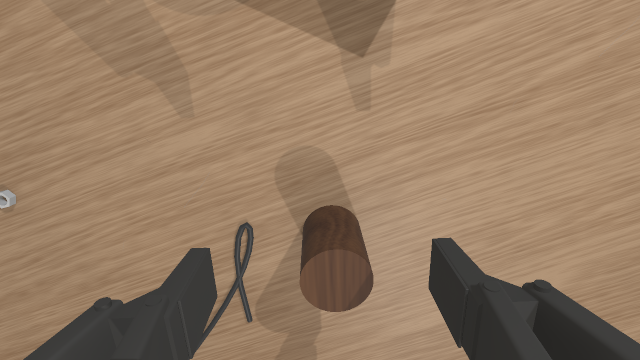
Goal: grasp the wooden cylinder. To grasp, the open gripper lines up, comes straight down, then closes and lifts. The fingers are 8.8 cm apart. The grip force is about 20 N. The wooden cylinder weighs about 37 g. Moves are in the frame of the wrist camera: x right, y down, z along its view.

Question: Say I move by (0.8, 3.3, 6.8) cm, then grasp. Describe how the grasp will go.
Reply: It slips out as the fingers close.

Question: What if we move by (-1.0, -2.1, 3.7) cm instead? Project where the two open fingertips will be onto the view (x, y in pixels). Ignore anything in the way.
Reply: (216, 211) and (387, 205)
